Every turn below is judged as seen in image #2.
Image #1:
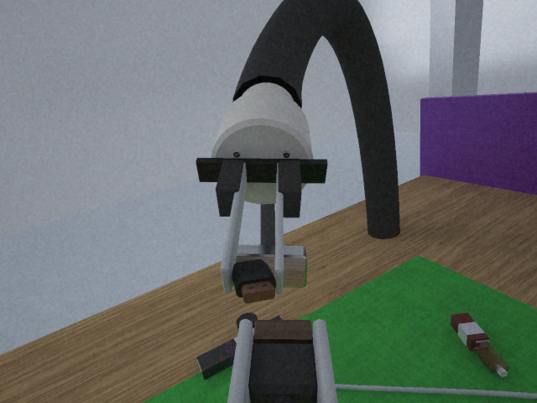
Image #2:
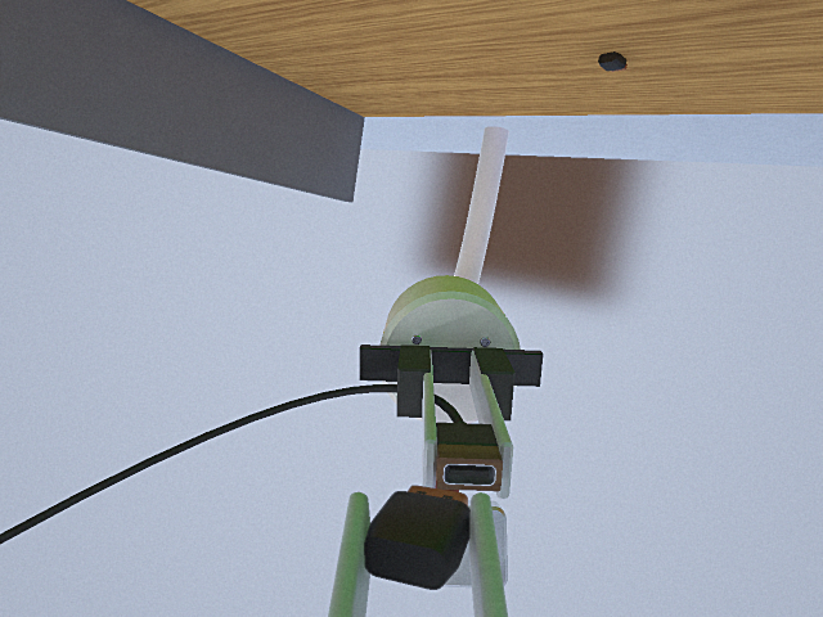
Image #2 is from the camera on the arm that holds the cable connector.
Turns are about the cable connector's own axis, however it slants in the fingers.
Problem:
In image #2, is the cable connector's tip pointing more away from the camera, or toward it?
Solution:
away
